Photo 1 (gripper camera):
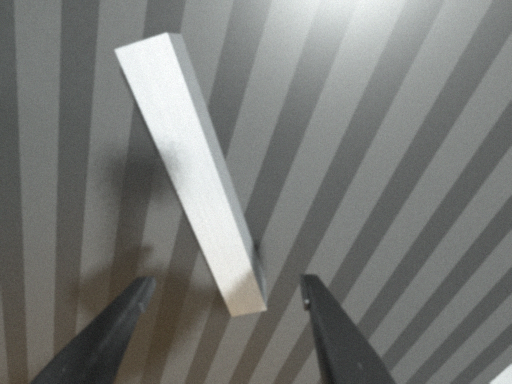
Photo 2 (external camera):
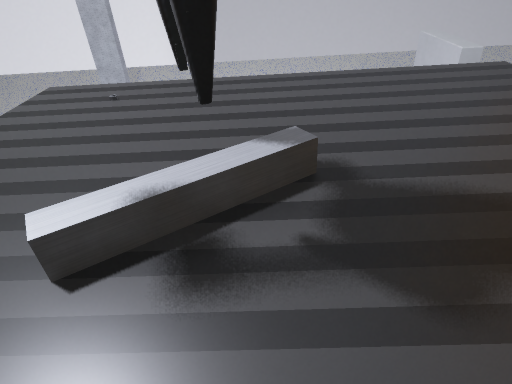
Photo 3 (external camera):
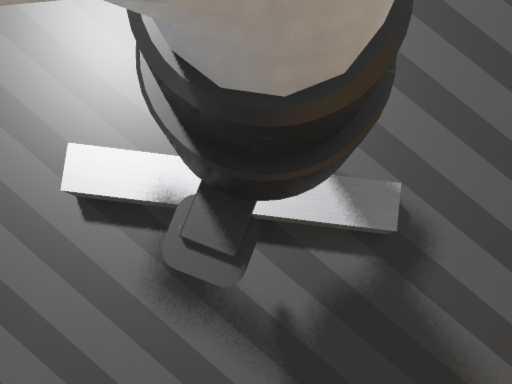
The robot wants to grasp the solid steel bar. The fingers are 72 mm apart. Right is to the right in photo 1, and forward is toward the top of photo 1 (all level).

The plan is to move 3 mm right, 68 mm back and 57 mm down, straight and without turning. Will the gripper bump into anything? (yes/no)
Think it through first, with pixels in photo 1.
Path of the gripper's tip: (227, 278) to (242, 293)
Height above the table: 83 mm to 26 mm
Nothing is in the way.
Answer: no

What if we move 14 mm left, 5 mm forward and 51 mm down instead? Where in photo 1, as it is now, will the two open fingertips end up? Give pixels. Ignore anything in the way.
(157, 217) and (268, 215)

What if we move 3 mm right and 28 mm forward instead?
(153, 233) and (310, 230)

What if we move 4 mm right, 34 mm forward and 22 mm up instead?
(136, 254) and (323, 251)

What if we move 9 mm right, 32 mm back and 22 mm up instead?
(169, 361) and (318, 359)
